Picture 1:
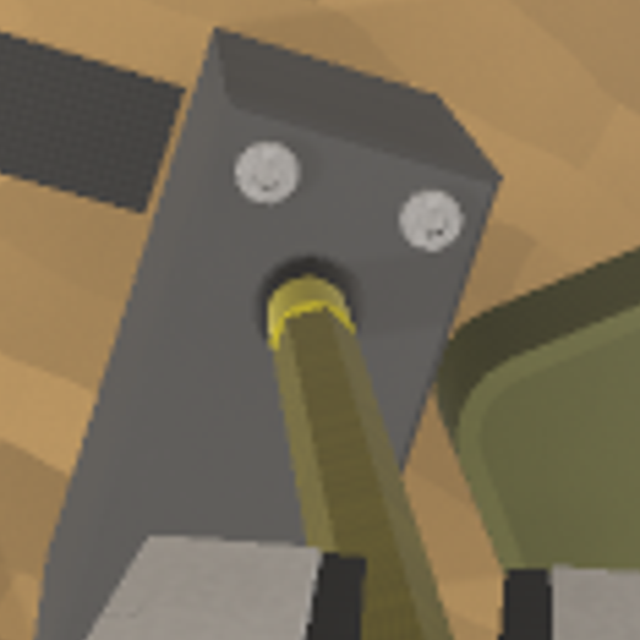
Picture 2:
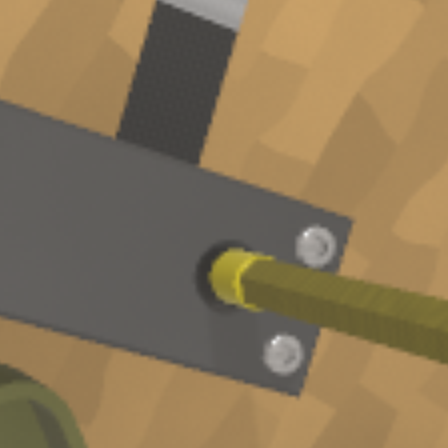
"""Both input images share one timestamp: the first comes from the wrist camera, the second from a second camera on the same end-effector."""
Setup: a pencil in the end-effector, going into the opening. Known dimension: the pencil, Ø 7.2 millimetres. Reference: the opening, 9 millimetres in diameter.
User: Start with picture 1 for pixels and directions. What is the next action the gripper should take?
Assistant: It's lined up and straight, so guide it straight in.

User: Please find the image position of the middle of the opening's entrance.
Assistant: (309, 306)

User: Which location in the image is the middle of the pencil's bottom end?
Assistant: (306, 312)

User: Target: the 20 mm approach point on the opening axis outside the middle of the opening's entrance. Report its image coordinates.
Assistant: (326, 373)

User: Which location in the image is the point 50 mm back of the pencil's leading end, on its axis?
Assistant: (359, 522)

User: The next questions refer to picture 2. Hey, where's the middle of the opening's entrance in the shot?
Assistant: (228, 277)

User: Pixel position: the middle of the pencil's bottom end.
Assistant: (232, 275)

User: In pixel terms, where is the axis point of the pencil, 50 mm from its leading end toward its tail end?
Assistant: (421, 325)

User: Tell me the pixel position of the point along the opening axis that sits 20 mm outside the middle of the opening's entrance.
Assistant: (292, 294)

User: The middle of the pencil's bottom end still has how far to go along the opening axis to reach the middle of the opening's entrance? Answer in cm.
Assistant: 0.15 cm

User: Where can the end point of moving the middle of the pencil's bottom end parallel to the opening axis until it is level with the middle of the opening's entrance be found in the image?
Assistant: (227, 274)

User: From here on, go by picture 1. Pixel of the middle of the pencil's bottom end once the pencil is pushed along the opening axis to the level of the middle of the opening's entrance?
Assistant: (305, 308)
